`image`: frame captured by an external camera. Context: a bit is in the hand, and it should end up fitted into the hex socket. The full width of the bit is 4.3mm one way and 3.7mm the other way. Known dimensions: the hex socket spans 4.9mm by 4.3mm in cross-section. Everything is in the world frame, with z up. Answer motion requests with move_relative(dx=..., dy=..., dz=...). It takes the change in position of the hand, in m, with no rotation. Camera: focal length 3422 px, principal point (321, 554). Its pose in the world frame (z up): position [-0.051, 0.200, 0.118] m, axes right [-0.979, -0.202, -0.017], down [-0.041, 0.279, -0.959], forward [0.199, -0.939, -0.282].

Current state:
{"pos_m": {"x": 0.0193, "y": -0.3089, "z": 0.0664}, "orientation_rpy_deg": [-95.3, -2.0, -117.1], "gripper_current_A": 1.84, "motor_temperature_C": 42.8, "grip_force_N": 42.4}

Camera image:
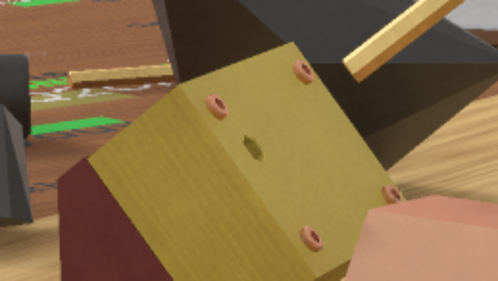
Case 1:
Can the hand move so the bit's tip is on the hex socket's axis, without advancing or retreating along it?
move_relative(dx=-0.0004, dy=-0.0028, dz=0.0001)

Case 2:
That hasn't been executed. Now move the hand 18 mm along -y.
move_relative(dx=0.0000, dy=-0.0180, dz=0.0000)
